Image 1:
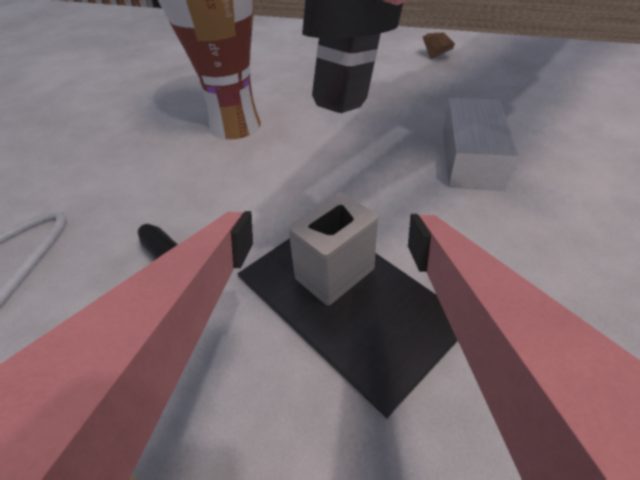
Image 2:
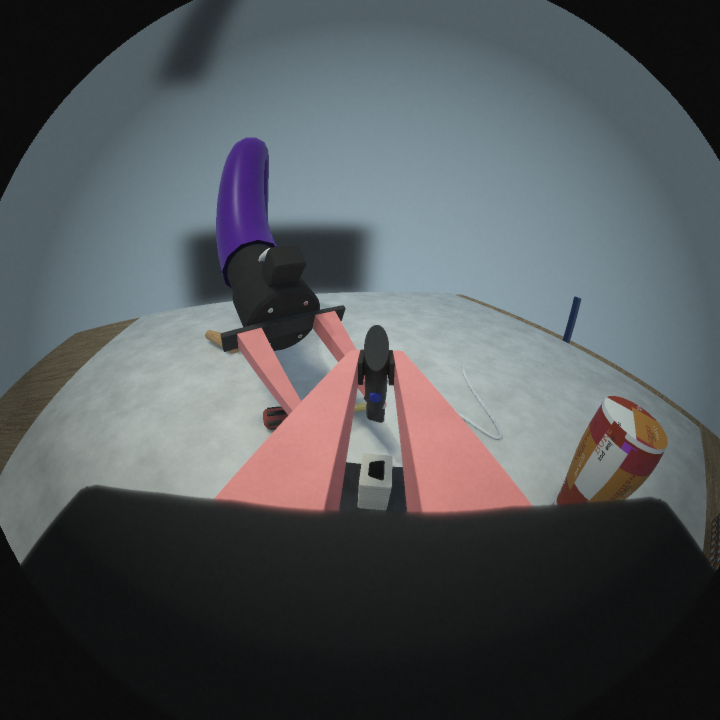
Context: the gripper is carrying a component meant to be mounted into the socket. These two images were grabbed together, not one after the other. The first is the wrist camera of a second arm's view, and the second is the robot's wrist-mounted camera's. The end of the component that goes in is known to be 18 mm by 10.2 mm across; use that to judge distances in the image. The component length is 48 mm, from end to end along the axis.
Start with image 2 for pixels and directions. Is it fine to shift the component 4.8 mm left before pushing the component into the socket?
No. That move goes the wrong way. Swing the component's top 3 degrees right and 11 degrees away from the camera, pivoting on its bottom. Twist it 3 degrees clockwise, as seen from its top. Shift the component 4.8 mm right. Then guide it straight in.
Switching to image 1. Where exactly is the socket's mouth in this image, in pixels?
[333, 221]
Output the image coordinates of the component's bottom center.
[341, 105]
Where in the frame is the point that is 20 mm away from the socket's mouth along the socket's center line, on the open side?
[332, 181]
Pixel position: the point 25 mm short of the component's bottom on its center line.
[357, 14]
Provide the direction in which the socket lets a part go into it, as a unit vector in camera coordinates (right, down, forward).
[0.04, 0.70, 0.71]
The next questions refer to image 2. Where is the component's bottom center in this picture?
[375, 413]
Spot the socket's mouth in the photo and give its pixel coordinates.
[376, 469]
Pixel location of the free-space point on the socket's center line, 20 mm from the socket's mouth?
[378, 450]
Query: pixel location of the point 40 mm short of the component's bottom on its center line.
[376, 357]
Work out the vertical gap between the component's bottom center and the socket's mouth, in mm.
51.6 mm
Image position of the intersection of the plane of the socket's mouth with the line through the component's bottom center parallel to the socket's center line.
[369, 468]
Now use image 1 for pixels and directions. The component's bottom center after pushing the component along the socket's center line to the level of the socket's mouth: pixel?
[342, 227]
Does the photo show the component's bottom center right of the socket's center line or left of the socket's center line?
right
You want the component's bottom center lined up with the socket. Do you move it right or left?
left
